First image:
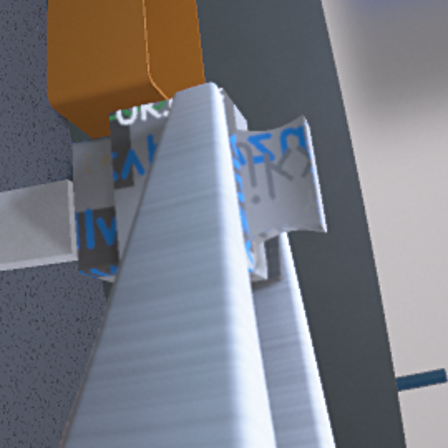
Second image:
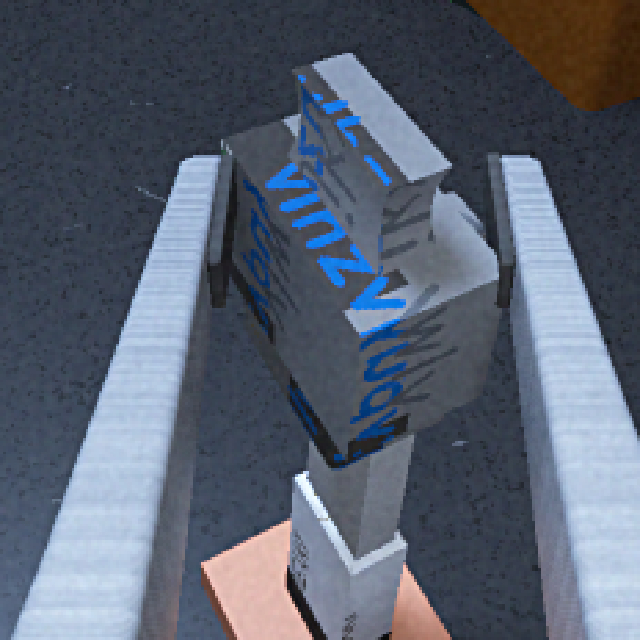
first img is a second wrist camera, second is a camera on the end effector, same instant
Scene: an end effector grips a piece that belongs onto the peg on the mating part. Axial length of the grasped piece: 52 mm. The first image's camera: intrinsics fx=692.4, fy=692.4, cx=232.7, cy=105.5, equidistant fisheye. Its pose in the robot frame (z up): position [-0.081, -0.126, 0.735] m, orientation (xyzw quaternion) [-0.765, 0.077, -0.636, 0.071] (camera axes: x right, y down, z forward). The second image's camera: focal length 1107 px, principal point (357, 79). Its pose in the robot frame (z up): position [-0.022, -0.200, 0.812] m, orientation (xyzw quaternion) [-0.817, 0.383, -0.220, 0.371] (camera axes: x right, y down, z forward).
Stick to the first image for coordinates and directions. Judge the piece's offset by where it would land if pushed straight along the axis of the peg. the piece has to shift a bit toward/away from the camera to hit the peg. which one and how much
away, 6 mm
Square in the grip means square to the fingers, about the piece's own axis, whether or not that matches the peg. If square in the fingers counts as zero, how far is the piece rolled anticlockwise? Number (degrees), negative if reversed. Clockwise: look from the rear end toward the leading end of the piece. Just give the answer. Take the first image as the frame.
31
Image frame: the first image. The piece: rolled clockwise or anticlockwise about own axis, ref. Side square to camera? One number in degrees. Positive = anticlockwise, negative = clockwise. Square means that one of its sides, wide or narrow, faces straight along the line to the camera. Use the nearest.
-15
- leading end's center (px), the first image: (93, 215)
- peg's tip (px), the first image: (77, 219)
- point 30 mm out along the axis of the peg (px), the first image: (194, 198)
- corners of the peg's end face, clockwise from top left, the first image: (67, 179), (82, 187), (87, 258), (72, 253)
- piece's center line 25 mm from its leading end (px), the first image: (195, 196)
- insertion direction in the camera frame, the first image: [-0.96, 0.21, 0.18]
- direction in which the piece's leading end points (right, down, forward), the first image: [-0.96, 0.20, 0.18]
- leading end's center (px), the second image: (341, 369)
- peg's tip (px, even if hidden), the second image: (367, 375)
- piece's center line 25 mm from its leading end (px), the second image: (353, 260)
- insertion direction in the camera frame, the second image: [-0.08, 0.78, 0.63]
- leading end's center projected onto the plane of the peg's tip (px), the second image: (338, 396)
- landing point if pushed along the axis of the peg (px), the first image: (65, 219)
